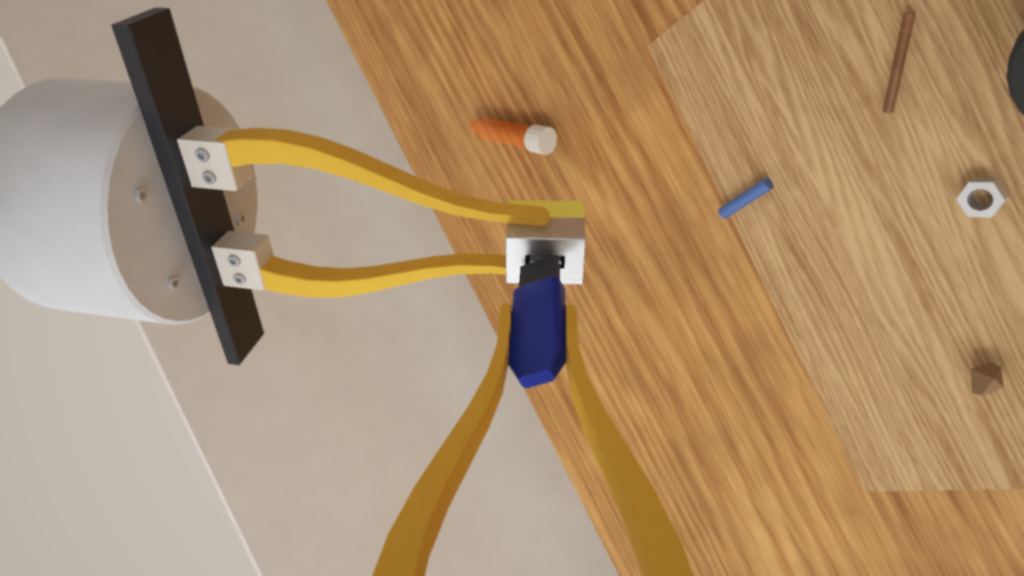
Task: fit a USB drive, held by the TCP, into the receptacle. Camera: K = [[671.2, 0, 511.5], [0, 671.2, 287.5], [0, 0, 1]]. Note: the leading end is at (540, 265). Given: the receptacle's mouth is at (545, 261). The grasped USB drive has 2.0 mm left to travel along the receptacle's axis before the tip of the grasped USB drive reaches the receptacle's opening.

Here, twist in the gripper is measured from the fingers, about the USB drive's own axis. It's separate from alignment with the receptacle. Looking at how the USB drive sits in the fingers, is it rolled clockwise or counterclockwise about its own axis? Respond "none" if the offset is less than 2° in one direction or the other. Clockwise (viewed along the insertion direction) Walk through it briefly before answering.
Across its leading end, its midline runs from (522, 271) to (557, 259)
Square in the fingers, that would run from (520, 264) to (559, 265)
So it's rolled about 25° counterclockwise
Answer: Counterclockwise

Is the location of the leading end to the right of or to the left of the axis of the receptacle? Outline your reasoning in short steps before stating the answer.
Leading end at (540, 265), receptacle at (545, 261)
Gap along the axis ≈ 2.0 mm
Pushed straight in, it lands at (540, 261)
Its miss has a component of 5.0 px left
Scale that way ≈ 3.21 px/mm
Offset = 5.0 / 3.21 = 1.6 mm
Answer: Left

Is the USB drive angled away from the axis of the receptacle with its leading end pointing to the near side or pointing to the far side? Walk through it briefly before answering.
If it were straight, the USB drive would be seen about 34° from end-on
It's seen about 38° from end-on
Its rear end leans 38 - 34 = 4° to the far side, so its leading end points to the near side
Answer: Near side

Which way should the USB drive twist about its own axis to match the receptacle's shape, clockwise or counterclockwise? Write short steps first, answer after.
Across its leading end, its midline runs from (522, 271) to (557, 259)
Matched to the receptacle, that would run from (520, 264) to (559, 265)
So it's rolled about 25° counterclockwise
Answer: Clockwise

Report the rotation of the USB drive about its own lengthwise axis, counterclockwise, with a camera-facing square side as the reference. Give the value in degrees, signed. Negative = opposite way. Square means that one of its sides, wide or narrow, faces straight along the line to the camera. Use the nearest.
25
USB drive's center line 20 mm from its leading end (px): (538, 308)
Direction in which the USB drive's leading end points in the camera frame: [0.05, -0.64, 0.76]
